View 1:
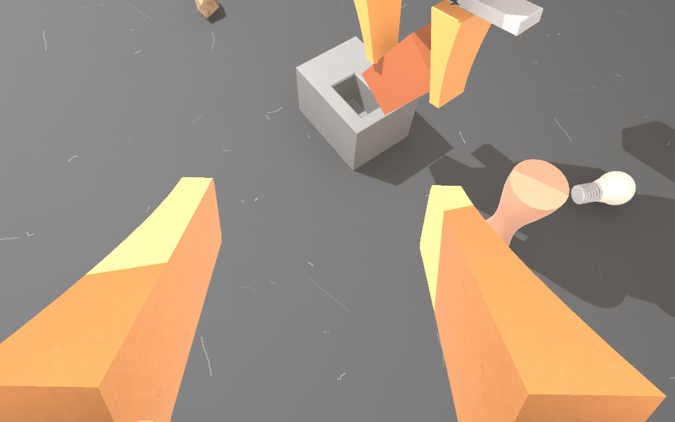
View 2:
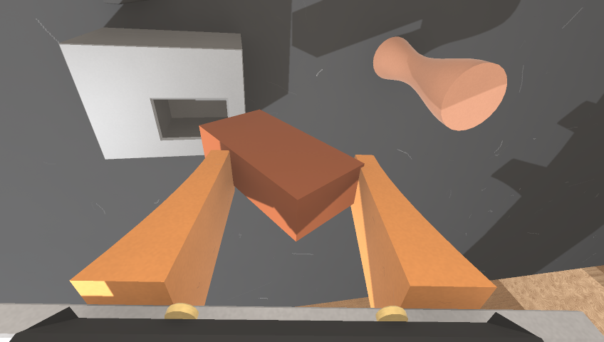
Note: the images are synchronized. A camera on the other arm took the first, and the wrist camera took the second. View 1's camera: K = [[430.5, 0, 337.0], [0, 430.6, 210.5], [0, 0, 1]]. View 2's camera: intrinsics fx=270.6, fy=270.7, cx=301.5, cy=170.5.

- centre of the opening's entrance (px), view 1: [358, 94]
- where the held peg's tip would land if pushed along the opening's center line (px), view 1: [379, 111]
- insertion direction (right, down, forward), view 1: [-0.03, 0.44, 0.90]
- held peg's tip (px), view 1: [382, 88]
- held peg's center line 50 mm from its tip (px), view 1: [426, 60]
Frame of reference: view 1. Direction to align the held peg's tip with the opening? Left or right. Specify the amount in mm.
left, 15.3 mm
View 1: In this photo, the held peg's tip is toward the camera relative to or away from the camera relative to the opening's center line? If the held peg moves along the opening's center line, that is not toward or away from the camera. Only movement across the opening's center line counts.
toward
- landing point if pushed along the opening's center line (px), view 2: [233, 114]
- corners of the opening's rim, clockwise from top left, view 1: [332, 86], [355, 73], [384, 103], [361, 117]
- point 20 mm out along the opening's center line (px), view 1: [360, 73]
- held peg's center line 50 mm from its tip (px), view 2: [312, 187]
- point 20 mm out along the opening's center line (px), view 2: [188, 138]
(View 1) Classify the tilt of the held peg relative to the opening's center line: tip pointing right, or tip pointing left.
left
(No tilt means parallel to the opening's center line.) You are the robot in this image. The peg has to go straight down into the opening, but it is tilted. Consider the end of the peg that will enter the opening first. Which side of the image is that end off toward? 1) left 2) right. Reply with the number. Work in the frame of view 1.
1
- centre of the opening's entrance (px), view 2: [193, 119]
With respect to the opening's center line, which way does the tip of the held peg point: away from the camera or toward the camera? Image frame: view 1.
away
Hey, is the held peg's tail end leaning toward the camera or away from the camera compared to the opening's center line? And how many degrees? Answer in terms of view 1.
toward, 21.7°
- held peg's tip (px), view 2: [233, 133]
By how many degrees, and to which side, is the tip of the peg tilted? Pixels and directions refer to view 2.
29.0° to the left
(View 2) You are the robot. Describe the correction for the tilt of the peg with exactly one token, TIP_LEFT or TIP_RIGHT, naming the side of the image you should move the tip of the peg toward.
TIP_RIGHT
